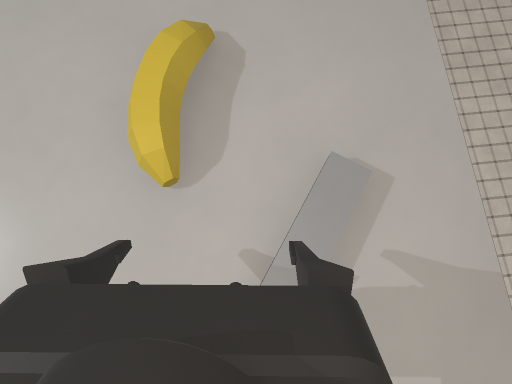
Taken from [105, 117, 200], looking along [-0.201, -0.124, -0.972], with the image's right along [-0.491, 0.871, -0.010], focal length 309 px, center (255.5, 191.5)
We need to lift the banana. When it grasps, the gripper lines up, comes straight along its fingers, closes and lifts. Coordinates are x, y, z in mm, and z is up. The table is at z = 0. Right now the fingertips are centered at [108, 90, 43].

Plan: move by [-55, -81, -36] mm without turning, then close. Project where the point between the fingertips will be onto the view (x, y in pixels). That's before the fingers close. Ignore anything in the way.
[158, 117]

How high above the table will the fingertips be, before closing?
7 mm

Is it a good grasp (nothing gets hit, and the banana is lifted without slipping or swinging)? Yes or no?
Yes
